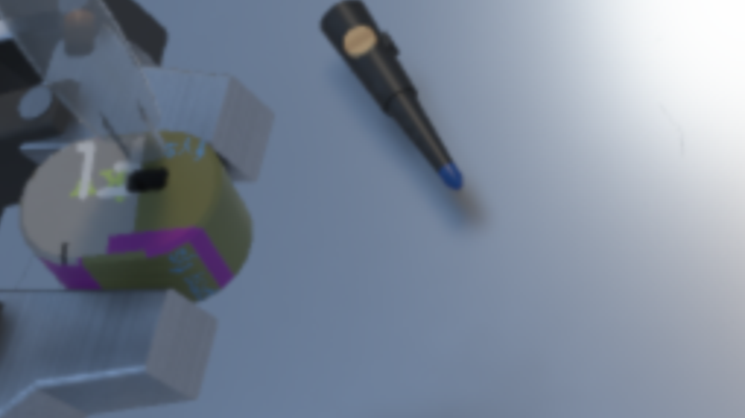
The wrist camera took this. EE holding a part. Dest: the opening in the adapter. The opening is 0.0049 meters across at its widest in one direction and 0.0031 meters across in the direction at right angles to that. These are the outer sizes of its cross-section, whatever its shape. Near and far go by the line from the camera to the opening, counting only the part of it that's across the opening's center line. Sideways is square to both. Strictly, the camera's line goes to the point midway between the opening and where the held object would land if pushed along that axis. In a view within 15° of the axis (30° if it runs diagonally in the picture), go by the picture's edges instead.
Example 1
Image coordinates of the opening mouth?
x=147, y=180
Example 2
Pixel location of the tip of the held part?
x=147, y=152
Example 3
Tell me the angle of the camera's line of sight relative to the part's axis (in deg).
30°
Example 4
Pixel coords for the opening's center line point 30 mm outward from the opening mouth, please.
x=64, y=58
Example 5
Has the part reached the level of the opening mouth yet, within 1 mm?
Yes
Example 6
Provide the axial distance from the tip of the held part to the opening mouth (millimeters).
0 mm
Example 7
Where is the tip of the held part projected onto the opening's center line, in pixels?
x=147, y=179
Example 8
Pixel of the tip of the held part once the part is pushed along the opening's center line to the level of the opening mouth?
x=147, y=153
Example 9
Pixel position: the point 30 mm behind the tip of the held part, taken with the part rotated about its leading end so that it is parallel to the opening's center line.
x=64, y=28
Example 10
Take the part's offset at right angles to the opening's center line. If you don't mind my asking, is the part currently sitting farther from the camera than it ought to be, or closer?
farther
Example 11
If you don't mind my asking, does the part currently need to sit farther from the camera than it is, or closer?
closer
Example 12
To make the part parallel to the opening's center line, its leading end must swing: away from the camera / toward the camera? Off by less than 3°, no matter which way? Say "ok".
ok
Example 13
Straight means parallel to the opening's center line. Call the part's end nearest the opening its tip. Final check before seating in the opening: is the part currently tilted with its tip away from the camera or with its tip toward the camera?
It is tilted with its tip 2° away from the camera.
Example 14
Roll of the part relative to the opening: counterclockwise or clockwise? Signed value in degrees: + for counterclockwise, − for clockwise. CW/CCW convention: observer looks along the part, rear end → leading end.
7
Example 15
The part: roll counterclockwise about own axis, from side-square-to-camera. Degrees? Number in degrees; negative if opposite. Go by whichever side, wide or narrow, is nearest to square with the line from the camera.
-27
